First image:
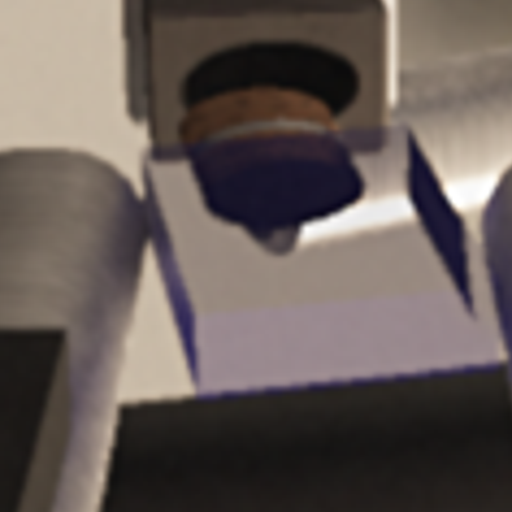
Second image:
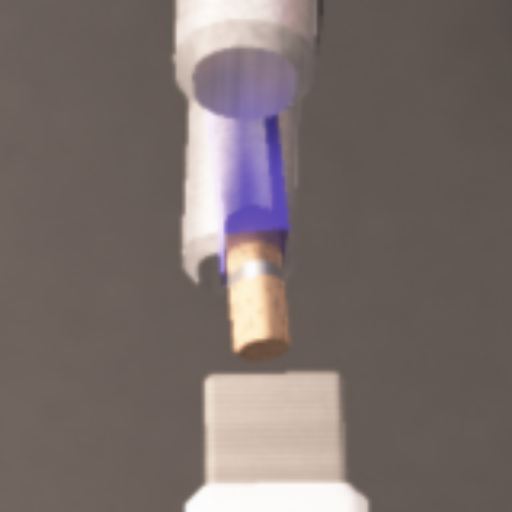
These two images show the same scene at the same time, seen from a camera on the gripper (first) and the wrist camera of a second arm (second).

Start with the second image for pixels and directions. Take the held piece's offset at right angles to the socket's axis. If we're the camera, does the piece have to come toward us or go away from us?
toward us
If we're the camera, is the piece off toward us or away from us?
away from us
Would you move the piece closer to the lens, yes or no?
Yes
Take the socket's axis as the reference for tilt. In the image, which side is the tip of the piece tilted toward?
Right
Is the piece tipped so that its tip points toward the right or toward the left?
Its tip points toward the right.
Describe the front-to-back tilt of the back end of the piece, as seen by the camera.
Leaning toward the camera
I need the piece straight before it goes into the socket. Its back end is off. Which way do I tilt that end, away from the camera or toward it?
Away from the camera.
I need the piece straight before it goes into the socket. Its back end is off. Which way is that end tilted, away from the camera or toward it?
Toward the camera.
